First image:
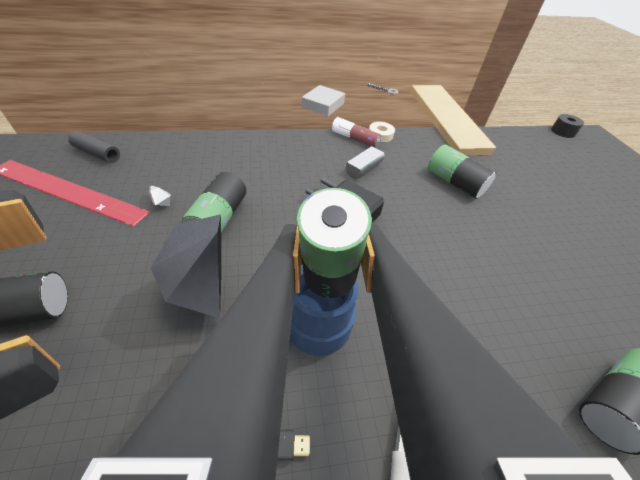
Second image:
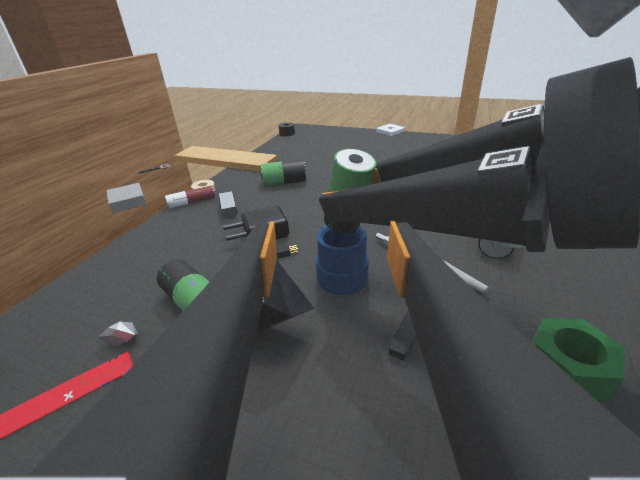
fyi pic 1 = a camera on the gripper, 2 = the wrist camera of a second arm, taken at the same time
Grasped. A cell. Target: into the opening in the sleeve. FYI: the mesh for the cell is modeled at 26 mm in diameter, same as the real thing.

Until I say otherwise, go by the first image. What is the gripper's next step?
Swing the cell's top 14.0 deg farther from the camera, pivoting on its tip. Move the cell 2.4 mm left and 1.5 mm closer to the camera. Then guide it straight in.
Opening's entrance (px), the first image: (323, 285)
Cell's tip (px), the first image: (330, 272)
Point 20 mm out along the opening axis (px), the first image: (326, 261)
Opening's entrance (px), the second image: (341, 235)
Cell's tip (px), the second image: (341, 221)
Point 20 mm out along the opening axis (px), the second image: (341, 210)
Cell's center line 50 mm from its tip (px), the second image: (355, 159)
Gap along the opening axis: 10.1 mm
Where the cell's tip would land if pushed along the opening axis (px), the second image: (342, 233)
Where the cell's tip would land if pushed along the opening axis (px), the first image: (328, 284)
